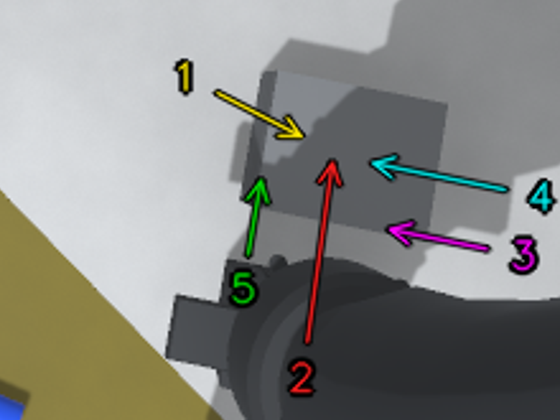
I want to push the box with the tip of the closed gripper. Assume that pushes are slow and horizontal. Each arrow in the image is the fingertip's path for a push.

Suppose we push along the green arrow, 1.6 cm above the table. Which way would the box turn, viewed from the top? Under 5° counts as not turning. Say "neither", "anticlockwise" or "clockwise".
clockwise
